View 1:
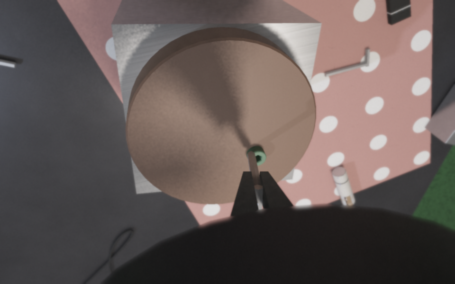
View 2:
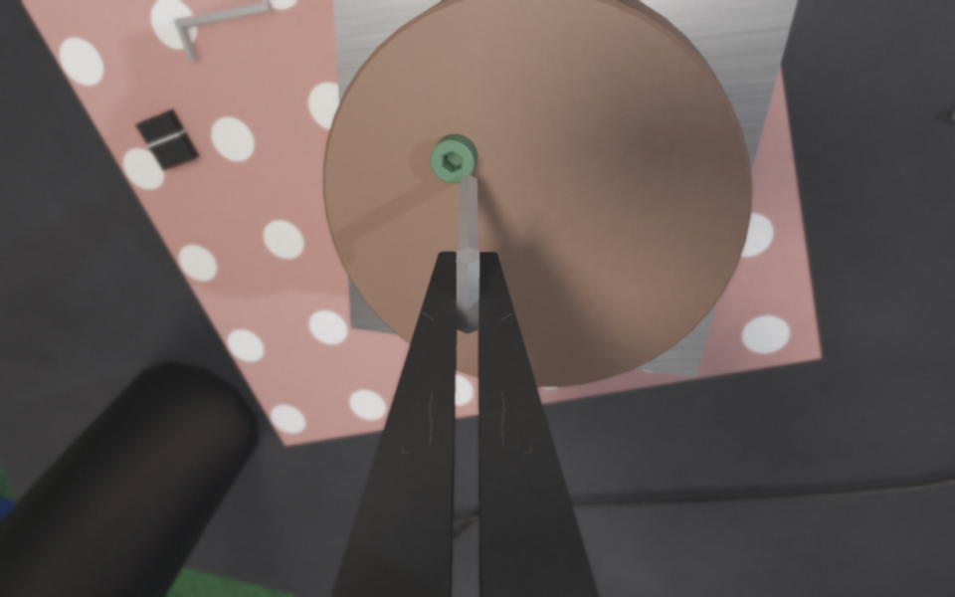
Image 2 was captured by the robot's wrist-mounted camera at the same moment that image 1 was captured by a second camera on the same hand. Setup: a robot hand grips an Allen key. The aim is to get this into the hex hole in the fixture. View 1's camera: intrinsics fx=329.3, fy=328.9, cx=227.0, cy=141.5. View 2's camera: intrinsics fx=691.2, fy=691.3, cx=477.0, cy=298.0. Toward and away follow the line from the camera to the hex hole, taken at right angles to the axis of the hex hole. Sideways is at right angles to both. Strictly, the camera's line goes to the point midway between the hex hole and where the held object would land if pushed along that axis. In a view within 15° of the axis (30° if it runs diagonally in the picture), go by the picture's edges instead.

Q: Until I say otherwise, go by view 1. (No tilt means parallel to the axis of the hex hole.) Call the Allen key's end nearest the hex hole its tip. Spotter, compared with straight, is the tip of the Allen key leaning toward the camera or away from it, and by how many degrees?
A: Away from the camera, 17°
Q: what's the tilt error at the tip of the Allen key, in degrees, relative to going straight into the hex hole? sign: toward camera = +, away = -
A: -17°
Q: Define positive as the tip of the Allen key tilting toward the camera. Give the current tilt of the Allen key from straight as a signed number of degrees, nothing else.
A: -17
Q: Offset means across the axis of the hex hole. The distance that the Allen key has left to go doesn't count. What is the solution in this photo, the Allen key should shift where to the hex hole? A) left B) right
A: B
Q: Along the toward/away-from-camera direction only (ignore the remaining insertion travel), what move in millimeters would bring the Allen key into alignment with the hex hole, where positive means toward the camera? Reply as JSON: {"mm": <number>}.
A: {"mm": -4.7}
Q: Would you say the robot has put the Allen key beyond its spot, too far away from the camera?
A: No
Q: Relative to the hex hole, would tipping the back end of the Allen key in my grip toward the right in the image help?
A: Yes
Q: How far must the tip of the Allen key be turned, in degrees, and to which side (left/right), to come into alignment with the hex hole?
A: 4 degrees, left
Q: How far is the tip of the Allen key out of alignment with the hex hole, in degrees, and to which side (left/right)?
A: 4 degrees, right
